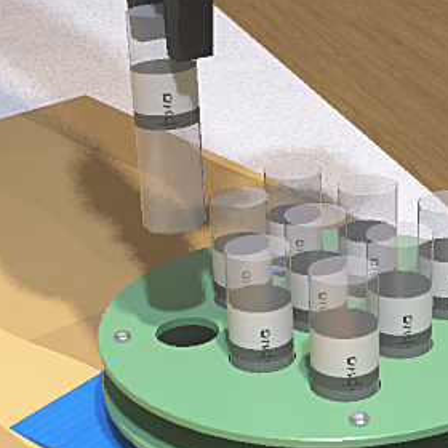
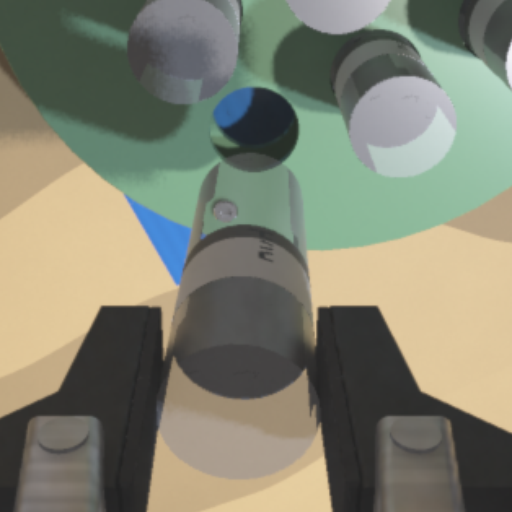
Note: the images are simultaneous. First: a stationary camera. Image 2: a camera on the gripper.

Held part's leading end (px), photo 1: [174, 224]
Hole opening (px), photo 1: [187, 331]
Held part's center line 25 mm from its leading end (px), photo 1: [168, 142]
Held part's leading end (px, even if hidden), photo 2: [250, 199]
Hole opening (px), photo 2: [254, 130]
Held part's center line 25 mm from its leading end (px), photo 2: [246, 262]
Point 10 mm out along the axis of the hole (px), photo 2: [254, 145]
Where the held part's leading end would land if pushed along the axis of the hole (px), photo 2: [251, 134]
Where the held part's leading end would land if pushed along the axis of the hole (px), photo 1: [183, 331]
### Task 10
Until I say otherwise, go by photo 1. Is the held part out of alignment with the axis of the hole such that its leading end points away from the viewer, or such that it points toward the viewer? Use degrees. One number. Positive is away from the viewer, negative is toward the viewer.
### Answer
-1
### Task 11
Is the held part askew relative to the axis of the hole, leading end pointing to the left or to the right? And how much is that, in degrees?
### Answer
0 deg
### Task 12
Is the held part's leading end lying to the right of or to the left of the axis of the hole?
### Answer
Left
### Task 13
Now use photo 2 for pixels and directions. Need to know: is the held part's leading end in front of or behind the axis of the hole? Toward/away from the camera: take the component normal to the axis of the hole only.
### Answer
Behind
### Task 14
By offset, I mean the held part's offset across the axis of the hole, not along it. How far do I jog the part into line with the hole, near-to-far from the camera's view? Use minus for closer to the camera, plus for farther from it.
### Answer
-1 mm
